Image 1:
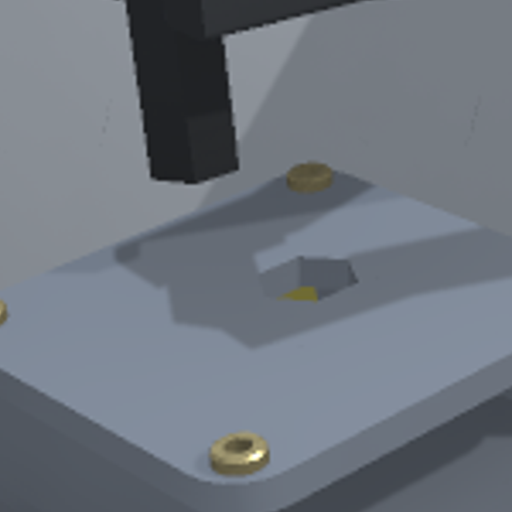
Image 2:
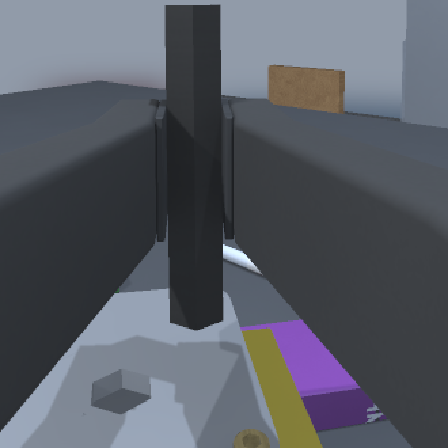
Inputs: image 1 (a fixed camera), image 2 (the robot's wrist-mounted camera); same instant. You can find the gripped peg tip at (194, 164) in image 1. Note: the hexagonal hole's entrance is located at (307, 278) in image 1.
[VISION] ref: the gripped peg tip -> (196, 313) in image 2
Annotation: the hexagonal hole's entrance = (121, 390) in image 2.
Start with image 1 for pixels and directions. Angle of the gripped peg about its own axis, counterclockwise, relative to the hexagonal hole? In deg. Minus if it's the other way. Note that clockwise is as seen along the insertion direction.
-7
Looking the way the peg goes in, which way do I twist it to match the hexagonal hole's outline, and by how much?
Counterclockwise, 7°
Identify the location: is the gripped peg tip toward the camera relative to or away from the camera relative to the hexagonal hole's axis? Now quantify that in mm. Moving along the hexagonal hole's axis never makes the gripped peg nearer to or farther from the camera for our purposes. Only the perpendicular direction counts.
10.9 mm away
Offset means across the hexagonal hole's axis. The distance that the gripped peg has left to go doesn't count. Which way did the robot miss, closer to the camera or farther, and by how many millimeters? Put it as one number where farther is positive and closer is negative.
+10.9 mm
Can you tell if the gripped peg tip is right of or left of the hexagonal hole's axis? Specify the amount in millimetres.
12.6 mm left
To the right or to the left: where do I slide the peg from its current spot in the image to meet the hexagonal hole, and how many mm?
To the right, 12.6 mm
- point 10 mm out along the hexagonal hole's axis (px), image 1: (299, 207)
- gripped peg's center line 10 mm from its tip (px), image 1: (185, 92)
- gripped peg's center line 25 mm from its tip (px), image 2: (195, 200)
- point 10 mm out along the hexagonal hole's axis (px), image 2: (120, 344)
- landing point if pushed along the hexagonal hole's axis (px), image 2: (196, 369)
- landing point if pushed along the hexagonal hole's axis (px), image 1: (206, 253)
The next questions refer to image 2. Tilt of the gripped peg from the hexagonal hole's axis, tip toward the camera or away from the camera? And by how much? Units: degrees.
0°
